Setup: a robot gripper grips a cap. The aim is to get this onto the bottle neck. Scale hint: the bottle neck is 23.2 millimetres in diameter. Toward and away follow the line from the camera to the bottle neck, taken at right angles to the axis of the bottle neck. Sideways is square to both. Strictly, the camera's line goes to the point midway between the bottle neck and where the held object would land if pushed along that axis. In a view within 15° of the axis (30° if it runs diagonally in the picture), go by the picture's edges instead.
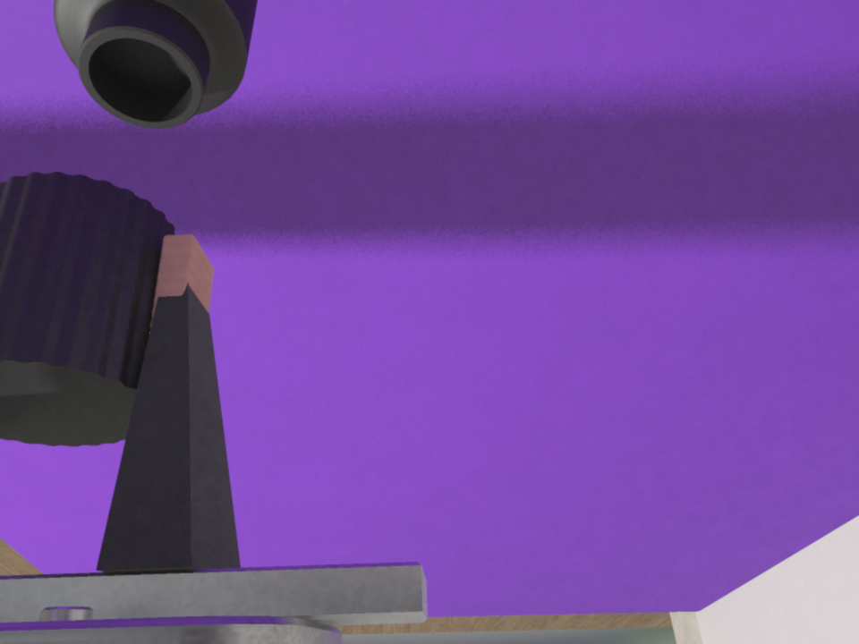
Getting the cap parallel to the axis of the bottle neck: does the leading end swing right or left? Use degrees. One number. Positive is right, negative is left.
3.8
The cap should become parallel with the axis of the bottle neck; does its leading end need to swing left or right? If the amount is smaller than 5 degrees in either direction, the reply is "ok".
ok
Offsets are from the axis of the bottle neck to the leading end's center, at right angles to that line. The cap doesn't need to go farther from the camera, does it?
No, it doesn't.
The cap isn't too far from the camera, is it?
Yes, it is.
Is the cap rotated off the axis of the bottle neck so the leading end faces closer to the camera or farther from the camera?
Closer
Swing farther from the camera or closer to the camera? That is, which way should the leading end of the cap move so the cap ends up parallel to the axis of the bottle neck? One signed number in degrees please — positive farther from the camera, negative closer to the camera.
3.5
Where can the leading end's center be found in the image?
(84, 234)
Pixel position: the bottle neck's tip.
(141, 82)
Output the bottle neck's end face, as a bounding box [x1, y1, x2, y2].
[79, 30, 200, 128]
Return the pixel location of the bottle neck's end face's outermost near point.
(155, 37)
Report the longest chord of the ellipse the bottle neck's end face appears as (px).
128
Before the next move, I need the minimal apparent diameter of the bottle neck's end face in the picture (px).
89
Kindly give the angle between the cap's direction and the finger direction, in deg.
5.5
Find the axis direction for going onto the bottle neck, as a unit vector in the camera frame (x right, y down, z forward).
[-0.04, -0.82, 0.57]
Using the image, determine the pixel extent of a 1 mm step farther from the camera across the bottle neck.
4.0
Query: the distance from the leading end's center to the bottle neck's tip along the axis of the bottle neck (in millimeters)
40
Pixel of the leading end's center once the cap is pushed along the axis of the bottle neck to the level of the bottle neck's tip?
(132, 83)
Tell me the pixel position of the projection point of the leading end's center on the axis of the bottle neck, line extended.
(94, 234)
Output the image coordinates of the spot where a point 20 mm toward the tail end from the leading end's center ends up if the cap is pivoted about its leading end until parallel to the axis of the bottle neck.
(51, 336)
